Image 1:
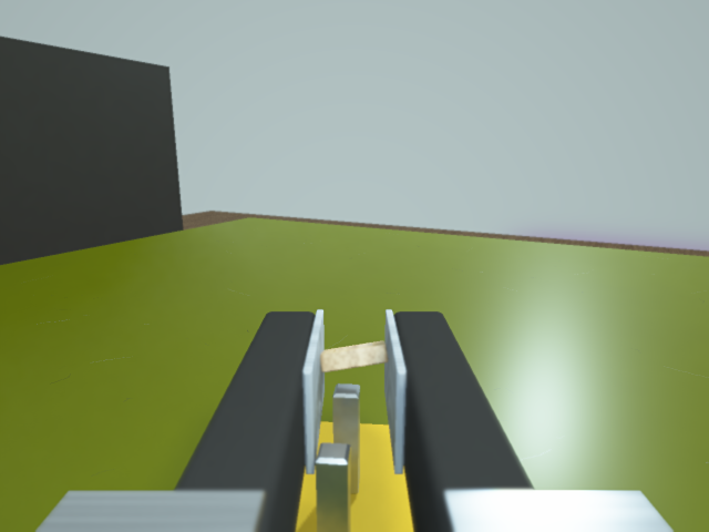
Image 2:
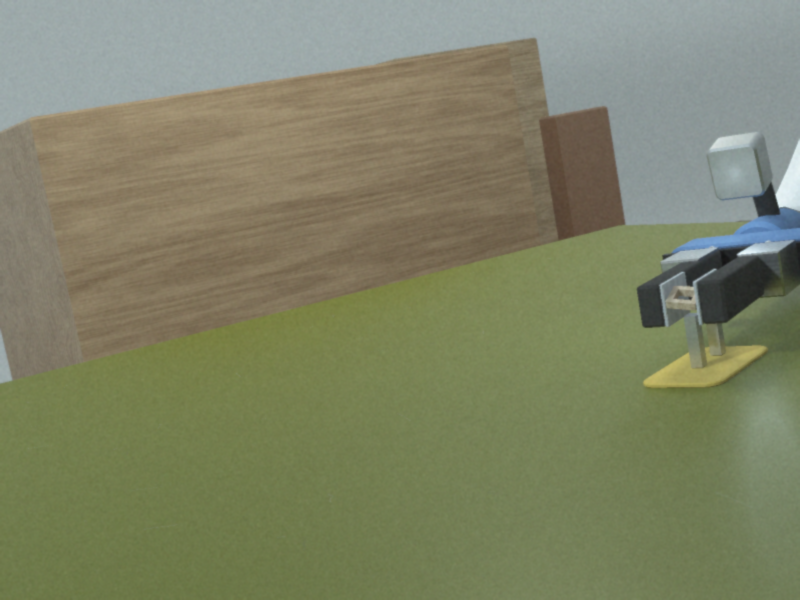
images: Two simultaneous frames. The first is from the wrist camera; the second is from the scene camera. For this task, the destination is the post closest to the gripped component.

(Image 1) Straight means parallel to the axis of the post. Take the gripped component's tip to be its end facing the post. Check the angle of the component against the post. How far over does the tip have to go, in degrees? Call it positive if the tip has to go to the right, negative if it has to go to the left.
-8.9°

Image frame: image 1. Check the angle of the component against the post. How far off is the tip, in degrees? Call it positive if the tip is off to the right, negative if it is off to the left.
+8.9°

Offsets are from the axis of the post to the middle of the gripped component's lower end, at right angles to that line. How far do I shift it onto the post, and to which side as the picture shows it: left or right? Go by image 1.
2.3 mm to the left

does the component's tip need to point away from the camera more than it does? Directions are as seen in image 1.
yes

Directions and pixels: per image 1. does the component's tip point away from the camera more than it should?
no
